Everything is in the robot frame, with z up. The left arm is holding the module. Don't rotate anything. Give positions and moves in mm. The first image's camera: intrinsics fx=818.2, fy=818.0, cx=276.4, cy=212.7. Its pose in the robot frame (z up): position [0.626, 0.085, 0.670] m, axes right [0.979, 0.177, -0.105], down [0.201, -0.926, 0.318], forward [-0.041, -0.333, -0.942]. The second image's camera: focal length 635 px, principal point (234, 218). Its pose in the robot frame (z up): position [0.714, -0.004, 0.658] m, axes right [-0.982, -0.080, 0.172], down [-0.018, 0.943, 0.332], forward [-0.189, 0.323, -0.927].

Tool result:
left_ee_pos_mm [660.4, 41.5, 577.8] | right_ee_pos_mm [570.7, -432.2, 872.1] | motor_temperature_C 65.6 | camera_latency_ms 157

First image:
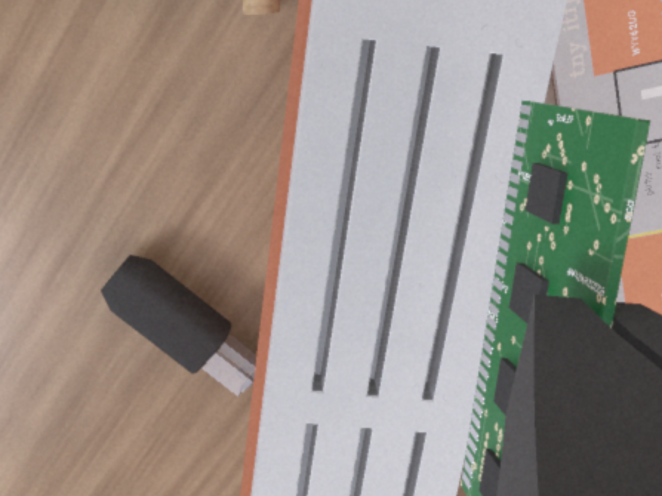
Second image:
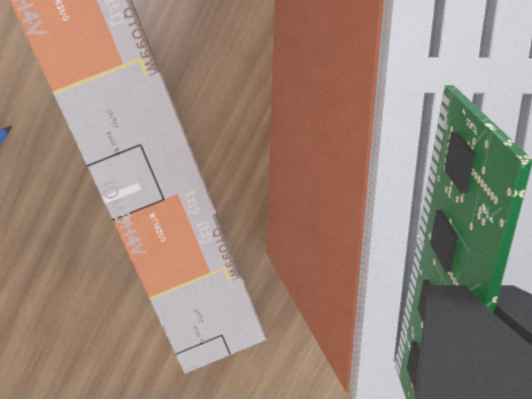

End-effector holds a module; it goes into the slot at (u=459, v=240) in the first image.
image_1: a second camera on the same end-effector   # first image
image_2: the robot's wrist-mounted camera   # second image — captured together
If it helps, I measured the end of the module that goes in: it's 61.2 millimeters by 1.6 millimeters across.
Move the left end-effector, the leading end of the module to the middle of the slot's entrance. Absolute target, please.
[655.4, 45.8, 565.1]

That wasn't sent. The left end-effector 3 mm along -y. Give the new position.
[660.4, 38.5, 577.8]
